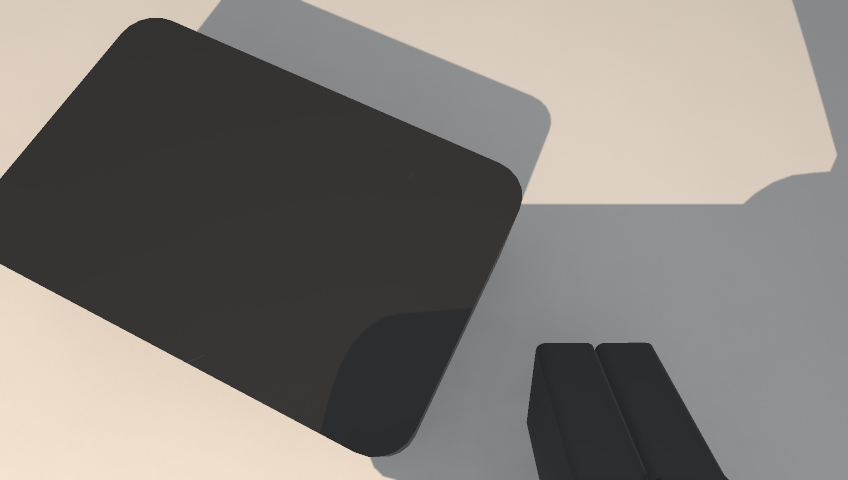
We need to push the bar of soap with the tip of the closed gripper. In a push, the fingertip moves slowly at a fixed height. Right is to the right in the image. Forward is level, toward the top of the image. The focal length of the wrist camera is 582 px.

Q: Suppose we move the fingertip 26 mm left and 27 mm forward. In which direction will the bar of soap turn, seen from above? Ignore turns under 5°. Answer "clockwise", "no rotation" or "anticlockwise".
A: anticlockwise
